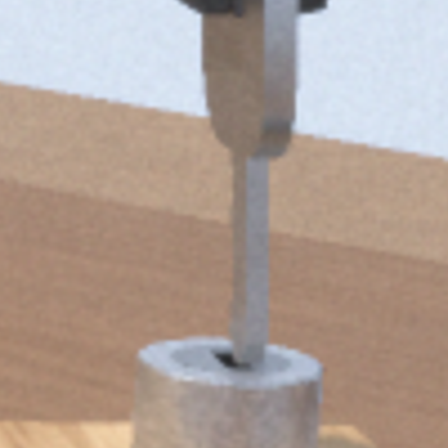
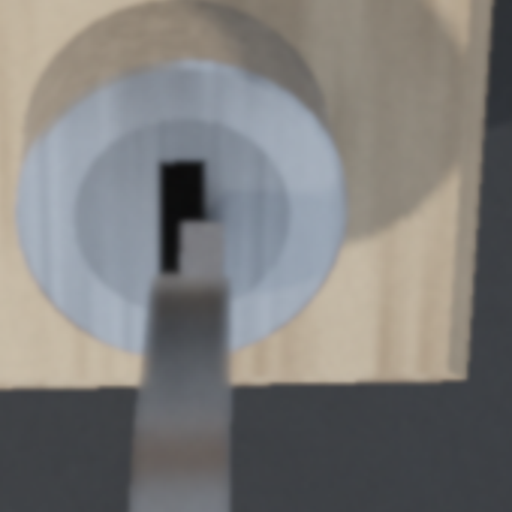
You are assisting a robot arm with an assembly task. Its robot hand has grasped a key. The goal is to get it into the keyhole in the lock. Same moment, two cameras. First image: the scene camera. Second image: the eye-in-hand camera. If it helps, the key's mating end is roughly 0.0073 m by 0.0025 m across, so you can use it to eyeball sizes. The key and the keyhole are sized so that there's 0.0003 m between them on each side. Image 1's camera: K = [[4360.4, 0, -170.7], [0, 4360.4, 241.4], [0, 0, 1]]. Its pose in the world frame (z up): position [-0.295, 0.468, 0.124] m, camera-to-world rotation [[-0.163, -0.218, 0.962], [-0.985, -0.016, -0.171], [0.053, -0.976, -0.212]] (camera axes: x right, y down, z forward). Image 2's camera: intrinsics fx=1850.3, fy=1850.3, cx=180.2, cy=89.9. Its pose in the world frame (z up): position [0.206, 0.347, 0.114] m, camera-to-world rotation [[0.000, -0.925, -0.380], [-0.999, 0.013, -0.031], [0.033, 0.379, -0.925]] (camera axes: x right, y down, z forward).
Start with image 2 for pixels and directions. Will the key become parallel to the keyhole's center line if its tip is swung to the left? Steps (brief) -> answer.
Tip at (204, 255)
20 mm back along its center line: (196, 421)
If it were straight, that would be at (221, 434)
The difference has a component of 24.4 px to the left
At about 19.35 px/mm, that's 24.4 / 19.35 = 1.3 mm
Its rear end leans asin(1.3 / 20) = 4° that way, so its tip points to the right
Answer: yes
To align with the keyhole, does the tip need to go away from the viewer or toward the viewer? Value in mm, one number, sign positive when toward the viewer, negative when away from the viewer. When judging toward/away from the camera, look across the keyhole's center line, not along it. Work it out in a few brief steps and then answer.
Image 2: tip at (204, 255), keyhole at (182, 218)
Image 1: tip at (248, 363), keyhole at (230, 360)
Let g be the gap along the axis, d the offset away from image 2's camera, and s the offset to the right in image 2
s ≈ 1.1 mm
In image 2 it looks 2.4 mm out along the axis: 0.44 g + 0.9 d - 0.01 s = 2.4
In image 1 it looks -0.2 mm out along the axis: 0.97 g - 0.22 d + 0.08 s = -0.2
Solving: g = 0.3 mm, d = 2.5 mm
Answer: 2.5
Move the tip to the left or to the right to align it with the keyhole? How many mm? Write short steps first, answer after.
Tip at (204, 255), keyhole at (182, 218)
Gap along the axis ≈ 0.3 mm
Pushed straight in, it lands at (204, 253)
Its miss has a component of 18.6 px to the right
Scale that way ≈ 16.23 px/mm
Offset = 18.6 / 16.23 = 1.1 mm
Answer: 1.1 mm left
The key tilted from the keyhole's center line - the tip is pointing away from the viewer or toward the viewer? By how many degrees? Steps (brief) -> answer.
If it were straight, the key would be seen about 28° from end-on
It's seen about 25° from end-on
Its rear end leans 28 - 25 = 3° toward the viewer, so its tip points away from the viewer
Answer: 3° away
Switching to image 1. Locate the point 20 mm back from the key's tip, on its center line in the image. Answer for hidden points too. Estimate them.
(248, 183)
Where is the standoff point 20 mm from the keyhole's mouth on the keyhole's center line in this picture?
(243, 181)
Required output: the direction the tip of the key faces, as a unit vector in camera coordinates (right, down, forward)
[0.02, 0.98, 0.19]
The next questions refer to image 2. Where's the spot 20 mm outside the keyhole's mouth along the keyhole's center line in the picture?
(195, 390)
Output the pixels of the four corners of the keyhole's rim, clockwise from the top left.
(157, 160), (206, 159), (206, 274), (158, 275)
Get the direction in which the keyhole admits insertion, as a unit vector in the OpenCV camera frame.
[-0.03, -0.38, 0.92]
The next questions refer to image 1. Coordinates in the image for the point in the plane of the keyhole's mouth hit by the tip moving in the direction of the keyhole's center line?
(248, 365)
